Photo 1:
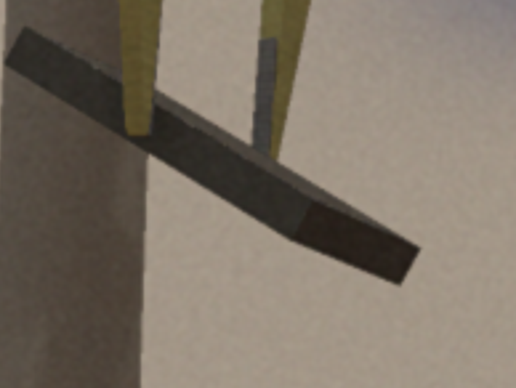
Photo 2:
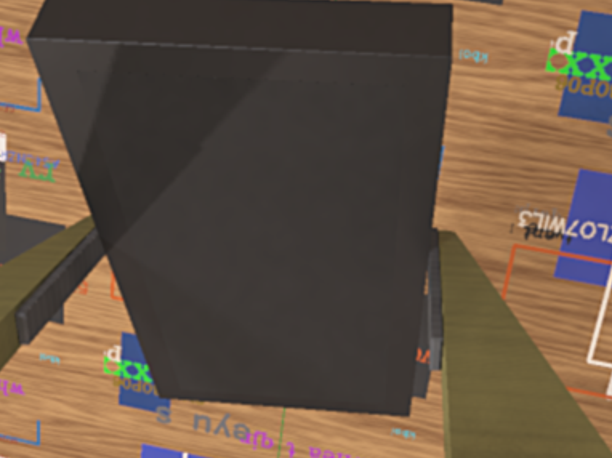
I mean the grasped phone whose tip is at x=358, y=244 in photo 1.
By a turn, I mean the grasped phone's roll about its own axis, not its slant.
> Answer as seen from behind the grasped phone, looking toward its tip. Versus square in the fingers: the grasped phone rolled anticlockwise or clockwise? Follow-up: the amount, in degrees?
0°
